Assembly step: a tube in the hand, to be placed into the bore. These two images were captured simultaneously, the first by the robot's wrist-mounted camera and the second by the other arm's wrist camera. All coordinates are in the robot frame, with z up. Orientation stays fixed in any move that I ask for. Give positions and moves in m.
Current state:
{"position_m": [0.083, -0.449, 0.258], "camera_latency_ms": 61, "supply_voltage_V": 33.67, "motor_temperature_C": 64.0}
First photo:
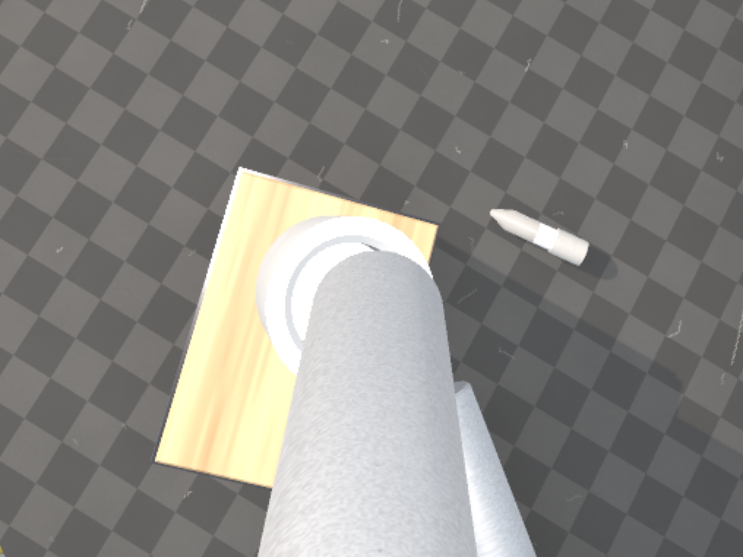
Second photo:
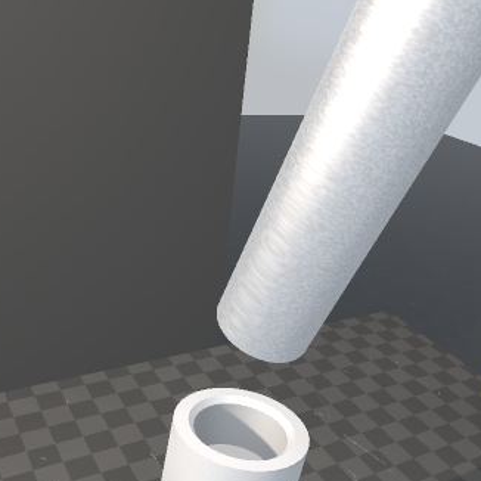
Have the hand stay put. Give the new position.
[0.083, -0.449, 0.258]
